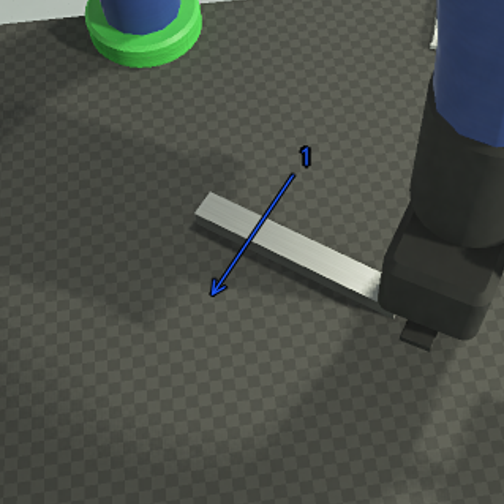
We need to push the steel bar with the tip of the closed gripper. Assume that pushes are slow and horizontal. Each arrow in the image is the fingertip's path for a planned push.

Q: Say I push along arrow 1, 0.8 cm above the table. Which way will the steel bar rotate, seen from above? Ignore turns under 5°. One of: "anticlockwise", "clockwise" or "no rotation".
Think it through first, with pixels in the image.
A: The push goes from [293, 175] to [212, 293].
In the image, it goes mostly down.
The center of mass is at [299, 253].
The push's line passes left of the center of mass.
Pushing down, left of the center of mass, turns it counterclockwise.
Answer: anticlockwise
